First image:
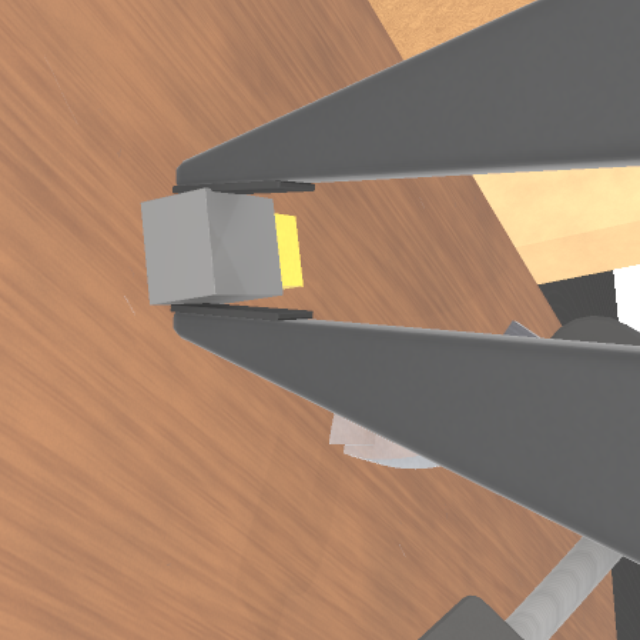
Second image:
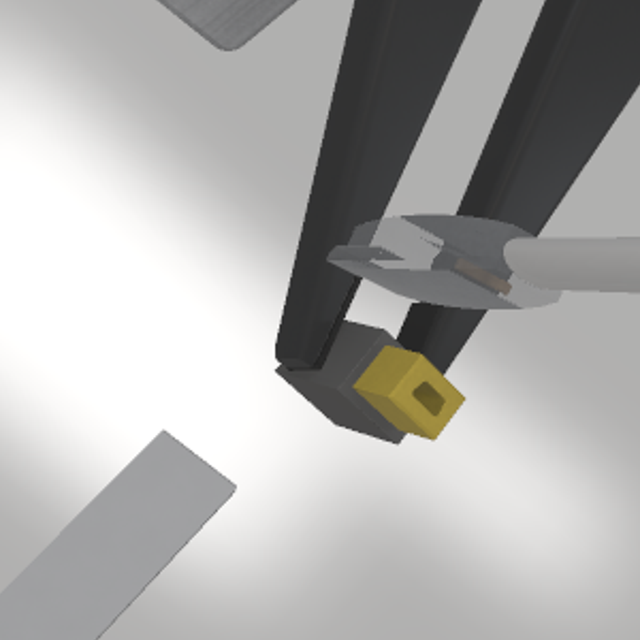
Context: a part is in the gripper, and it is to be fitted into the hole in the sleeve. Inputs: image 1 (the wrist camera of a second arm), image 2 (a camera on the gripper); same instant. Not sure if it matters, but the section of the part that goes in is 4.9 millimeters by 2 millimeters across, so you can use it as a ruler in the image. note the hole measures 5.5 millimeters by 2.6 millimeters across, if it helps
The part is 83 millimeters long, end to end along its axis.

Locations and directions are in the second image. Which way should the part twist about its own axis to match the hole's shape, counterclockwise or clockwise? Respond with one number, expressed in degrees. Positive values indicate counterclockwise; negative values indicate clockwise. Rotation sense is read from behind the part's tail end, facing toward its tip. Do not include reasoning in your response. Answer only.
-16

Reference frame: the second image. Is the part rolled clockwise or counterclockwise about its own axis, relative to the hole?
Counterclockwise

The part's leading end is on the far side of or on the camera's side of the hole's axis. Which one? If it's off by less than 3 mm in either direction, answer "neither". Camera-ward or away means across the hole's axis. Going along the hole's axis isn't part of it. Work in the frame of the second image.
Camera's side

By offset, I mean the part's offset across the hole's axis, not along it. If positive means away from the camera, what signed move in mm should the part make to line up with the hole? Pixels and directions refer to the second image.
+21.4 mm

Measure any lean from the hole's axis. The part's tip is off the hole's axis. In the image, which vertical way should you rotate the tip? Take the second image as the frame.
Up

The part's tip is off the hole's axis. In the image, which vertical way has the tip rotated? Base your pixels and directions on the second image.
Down

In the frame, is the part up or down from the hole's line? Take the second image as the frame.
It's up from the line in the frame.

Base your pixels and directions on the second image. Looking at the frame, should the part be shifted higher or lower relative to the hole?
Lower

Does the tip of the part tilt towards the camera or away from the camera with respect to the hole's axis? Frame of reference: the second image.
Away

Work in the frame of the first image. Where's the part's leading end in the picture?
(337, 428)

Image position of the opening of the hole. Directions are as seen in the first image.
(279, 254)

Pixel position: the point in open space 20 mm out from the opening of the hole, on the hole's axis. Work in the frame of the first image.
(343, 259)

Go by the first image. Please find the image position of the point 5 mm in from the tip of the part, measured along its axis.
(354, 429)

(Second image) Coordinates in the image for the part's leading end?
(345, 260)

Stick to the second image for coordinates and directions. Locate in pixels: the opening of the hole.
(429, 398)

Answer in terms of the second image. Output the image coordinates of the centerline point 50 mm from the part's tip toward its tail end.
(599, 265)

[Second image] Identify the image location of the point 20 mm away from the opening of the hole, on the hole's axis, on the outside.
(526, 425)

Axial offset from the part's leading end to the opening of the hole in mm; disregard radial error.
5.6 mm

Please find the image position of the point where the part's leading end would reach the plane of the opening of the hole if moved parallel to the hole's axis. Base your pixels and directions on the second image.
(319, 255)

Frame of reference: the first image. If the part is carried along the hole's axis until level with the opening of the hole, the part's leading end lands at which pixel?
(318, 433)
